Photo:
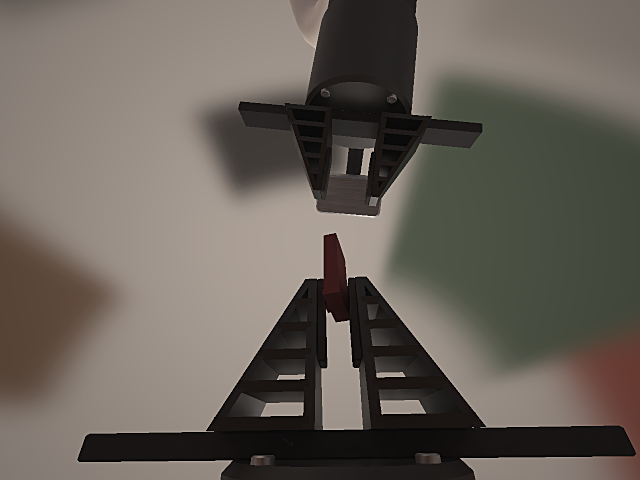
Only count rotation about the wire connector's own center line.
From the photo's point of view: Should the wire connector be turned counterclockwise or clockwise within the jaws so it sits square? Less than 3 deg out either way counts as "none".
clockwise
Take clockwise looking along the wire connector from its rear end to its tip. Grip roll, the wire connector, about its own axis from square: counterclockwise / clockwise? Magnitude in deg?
counterclockwise, 12 deg
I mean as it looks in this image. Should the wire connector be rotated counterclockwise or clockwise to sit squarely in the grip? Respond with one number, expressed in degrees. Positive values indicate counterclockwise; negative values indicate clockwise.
-12
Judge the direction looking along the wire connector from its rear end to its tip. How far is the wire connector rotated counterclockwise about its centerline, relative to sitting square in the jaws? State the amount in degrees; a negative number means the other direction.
+12
